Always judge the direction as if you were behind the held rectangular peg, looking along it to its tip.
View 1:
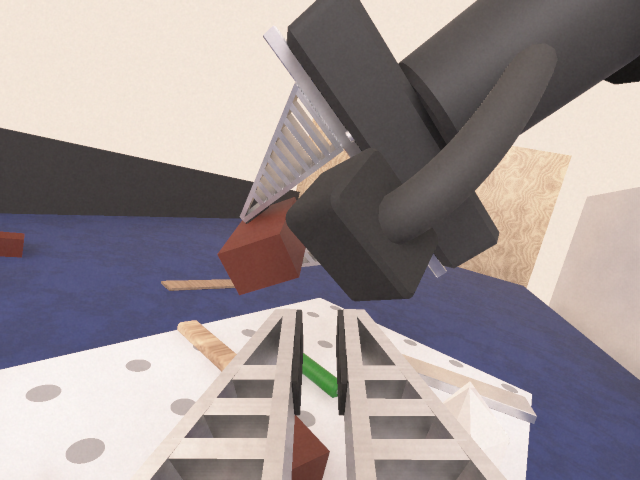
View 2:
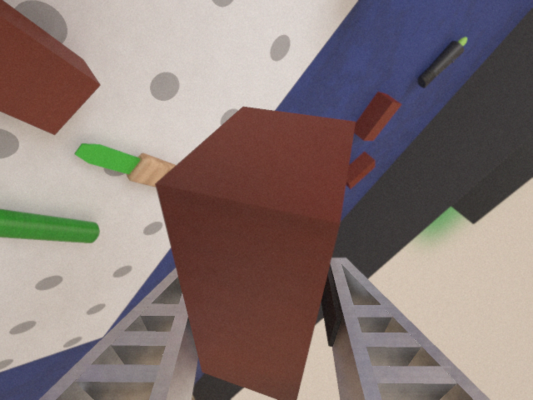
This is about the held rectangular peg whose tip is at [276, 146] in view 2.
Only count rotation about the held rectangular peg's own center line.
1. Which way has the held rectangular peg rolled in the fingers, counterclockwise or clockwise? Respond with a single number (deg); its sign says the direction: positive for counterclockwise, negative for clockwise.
+17
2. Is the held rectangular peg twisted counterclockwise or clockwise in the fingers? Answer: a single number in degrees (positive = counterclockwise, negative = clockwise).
+17
